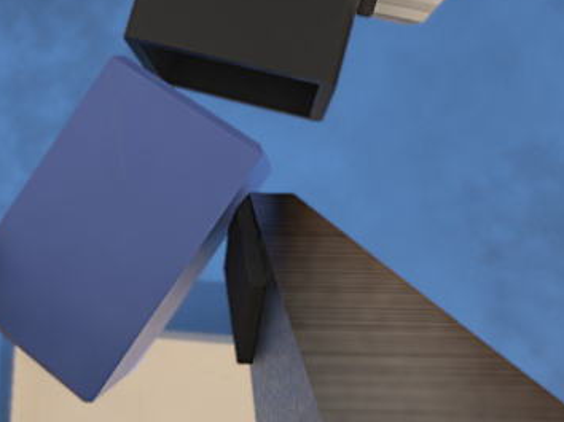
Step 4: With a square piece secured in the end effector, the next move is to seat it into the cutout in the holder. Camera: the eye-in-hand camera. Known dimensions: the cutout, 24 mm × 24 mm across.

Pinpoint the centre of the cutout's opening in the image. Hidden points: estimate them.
(230, 83)
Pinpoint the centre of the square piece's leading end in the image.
(202, 111)
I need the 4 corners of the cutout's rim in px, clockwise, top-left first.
(137, 42), (319, 84), (309, 118), (163, 82)
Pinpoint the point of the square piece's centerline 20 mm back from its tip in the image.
(123, 227)
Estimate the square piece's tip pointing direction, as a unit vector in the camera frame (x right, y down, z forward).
[0.56, -0.83, -0.04]
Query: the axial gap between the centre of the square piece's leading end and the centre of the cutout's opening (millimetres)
5.3
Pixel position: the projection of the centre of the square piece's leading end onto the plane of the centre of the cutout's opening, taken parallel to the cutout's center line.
(212, 76)
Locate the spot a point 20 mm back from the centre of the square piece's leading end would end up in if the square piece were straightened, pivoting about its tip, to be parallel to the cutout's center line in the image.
(164, 247)
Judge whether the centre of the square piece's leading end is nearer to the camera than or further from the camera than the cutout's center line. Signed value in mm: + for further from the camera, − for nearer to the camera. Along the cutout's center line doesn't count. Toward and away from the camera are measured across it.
-1.2
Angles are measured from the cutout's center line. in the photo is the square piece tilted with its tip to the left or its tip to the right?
right
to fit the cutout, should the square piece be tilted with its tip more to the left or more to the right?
left
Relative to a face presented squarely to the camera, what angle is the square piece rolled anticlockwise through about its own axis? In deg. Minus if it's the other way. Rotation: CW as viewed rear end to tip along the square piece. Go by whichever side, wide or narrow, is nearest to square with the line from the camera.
+12.0
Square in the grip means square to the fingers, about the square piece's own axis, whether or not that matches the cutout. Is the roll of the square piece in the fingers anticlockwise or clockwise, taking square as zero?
Anticlockwise
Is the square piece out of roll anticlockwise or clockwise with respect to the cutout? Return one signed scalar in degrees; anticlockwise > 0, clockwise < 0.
+2.2
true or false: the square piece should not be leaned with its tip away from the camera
false
